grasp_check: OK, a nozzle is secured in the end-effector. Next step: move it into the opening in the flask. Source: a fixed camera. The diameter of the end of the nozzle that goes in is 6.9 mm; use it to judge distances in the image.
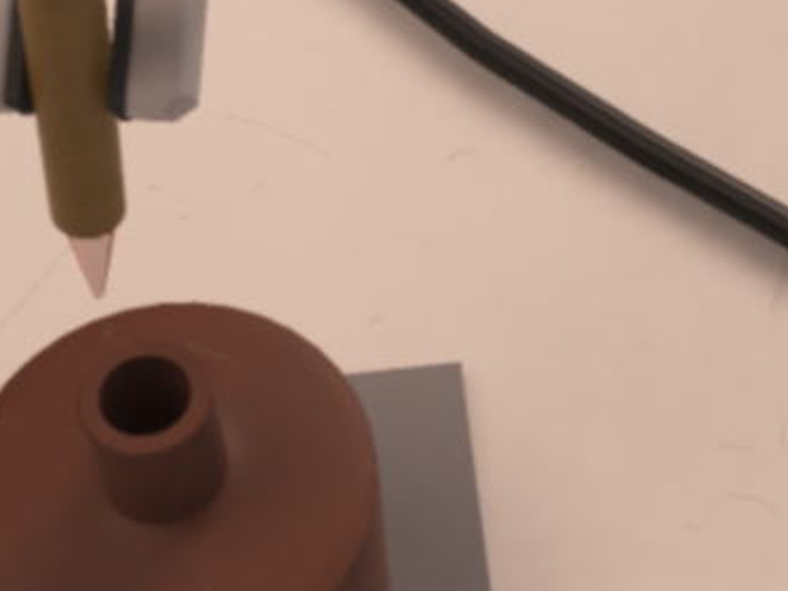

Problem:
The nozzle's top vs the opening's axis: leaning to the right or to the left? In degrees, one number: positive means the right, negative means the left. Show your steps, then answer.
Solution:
Tip at [98, 294]
50 mm back along its center line: [66, 34]
If it were straight, that would be at [25, 32]
The difference has a component of 39.2 px to the right
At about 9.68 px/mm, that's 39.2 / 9.68 = 4.0 mm
Its top leans asin(4.0 / 50) = 5° that way, so its tip points to the left
Answer: 5
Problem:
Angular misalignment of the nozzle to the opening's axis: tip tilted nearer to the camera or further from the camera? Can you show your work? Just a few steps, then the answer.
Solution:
If it were straight, the nozzle would be seen about 35° from end-on
It's seen about 33° from end-on
Its top leans 35 - 33 = 2° nearer to the camera, so its tip points further from the camera
Answer: Further
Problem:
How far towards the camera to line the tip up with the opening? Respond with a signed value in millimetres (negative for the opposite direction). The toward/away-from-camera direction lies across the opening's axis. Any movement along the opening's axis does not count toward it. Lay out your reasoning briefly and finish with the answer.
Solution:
Tip at [98, 294], opening at [144, 395]
Gap along the axis ≈ 13.1 mm
Pushed straight in, it lands at [114, 350]
Its miss has a component of 52.0 px further from the camera
Scale that way ≈ 6.7 px/mm
Offset = 52.0 / 6.7 = 7.8 mm
Answer: 7.8
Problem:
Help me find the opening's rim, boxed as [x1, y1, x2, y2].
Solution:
[98, 355, 191, 436]
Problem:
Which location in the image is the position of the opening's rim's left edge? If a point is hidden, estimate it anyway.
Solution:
[99, 408]
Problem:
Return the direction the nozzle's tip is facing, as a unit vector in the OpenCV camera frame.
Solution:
[-0.05, 0.60, 0.80]
